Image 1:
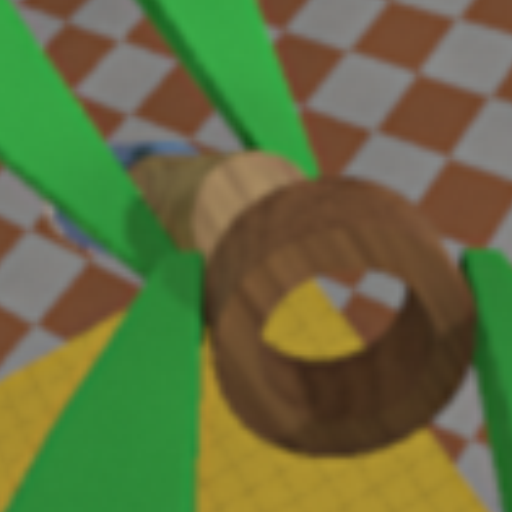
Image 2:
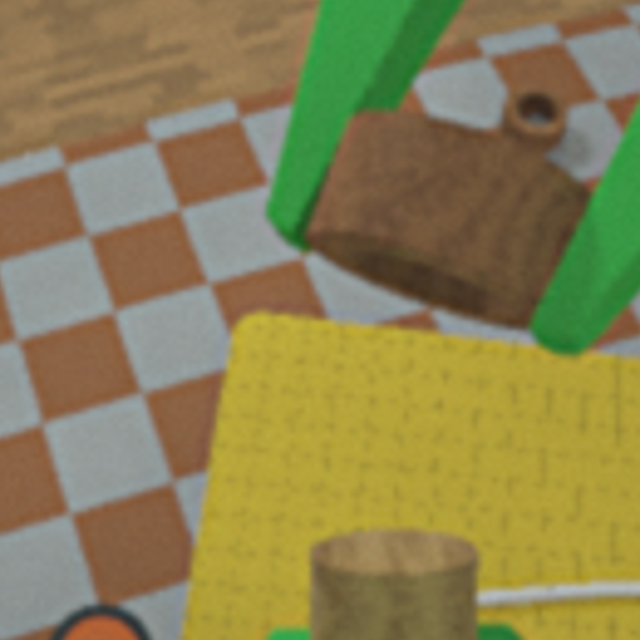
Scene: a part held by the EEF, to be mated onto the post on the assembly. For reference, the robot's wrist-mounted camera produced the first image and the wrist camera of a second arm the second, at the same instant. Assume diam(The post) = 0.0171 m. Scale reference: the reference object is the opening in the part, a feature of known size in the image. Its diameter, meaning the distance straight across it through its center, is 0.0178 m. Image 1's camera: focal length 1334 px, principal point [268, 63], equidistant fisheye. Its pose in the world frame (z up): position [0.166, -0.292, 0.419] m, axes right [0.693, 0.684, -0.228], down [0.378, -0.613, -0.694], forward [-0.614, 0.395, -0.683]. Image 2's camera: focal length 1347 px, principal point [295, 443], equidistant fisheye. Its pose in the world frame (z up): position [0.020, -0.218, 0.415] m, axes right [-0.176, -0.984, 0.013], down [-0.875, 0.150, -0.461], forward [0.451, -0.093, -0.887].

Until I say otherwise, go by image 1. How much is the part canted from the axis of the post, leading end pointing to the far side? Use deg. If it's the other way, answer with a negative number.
6
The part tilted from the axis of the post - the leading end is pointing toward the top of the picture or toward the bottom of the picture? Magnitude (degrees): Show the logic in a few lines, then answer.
Leading end at [326, 288]
10 mm back along its center line: [342, 333]
If it were straight, that would be at [362, 297]
The difference has a component of 39.9 px toward the bottom of the picture
At about 9.81 px/mm, that's 39.9 / 9.81 = 4.1 mm
Its rear end leans asin(4.1 / 10) = 24° that way, so its leading end points toward the top of the picture
Answer: 24° up
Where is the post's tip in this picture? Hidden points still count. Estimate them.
[257, 219]
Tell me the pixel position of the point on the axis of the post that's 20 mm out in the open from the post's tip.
[314, 226]
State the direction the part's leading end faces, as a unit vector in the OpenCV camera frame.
[-0.13, -0.31, 0.94]
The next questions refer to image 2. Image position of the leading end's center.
[430, 284]
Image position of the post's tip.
[393, 550]
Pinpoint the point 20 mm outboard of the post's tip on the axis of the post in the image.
[391, 352]
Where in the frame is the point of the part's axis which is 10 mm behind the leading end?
[461, 194]
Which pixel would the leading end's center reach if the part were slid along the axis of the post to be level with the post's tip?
[432, 537]
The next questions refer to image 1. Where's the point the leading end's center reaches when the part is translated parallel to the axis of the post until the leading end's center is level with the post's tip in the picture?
[250, 269]
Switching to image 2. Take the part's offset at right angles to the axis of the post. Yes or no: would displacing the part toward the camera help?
Yes
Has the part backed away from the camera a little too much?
Yes
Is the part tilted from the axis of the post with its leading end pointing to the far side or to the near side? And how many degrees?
15° to the near side
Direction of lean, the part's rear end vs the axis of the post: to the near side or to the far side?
far side
